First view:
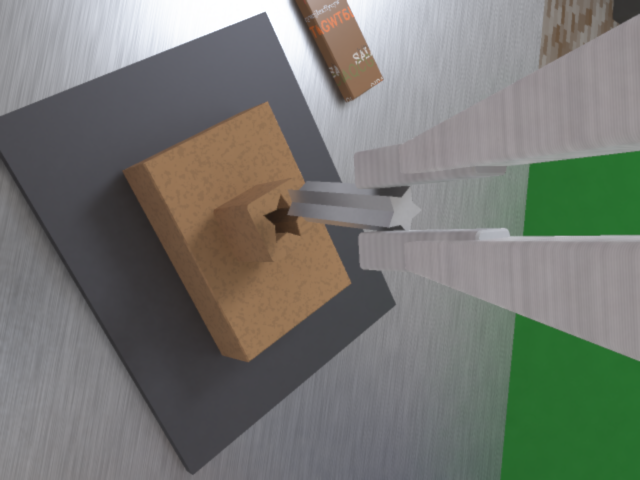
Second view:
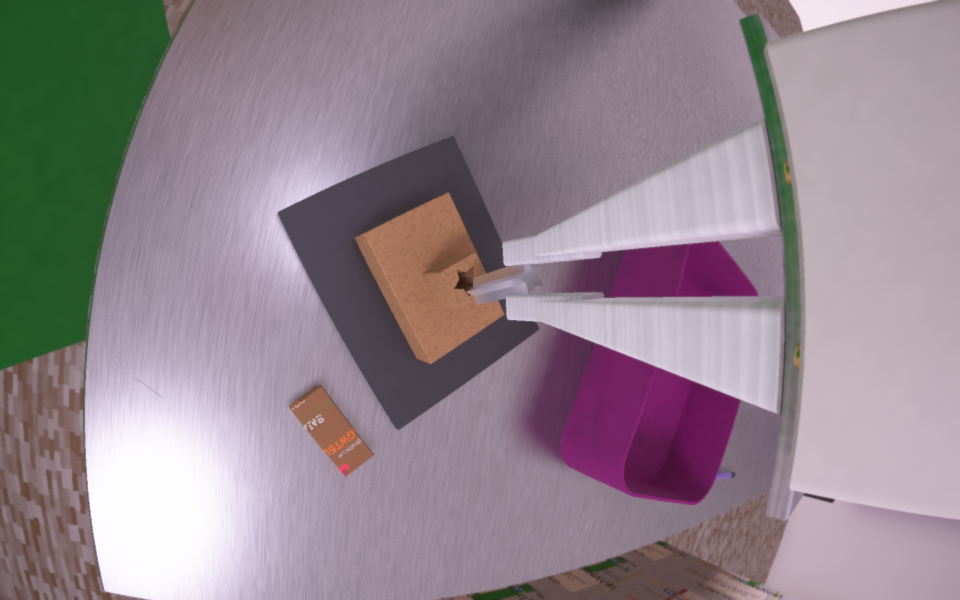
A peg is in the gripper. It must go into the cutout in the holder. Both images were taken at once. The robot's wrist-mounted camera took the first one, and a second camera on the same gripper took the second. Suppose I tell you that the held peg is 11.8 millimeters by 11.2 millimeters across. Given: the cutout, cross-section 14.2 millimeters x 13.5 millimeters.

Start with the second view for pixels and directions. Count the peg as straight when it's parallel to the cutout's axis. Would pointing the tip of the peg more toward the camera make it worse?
No
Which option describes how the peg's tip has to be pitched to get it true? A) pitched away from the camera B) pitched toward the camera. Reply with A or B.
B
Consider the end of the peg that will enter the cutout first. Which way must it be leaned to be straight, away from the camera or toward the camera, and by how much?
Toward the camera, 3°
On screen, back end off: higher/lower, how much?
Higher, 7°
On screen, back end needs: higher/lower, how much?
Lower, 7°
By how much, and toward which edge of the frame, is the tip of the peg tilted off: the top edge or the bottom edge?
7° toward the bottom edge
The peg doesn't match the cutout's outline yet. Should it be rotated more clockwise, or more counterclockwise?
It should be rotated more counterclockwise.
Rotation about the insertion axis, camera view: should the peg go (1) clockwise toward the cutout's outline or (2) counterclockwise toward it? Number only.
2
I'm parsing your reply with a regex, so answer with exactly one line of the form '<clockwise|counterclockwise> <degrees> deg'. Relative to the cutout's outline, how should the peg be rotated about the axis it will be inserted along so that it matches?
counterclockwise 25 deg
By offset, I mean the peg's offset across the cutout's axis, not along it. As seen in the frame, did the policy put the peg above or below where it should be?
Below
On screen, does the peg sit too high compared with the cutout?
No
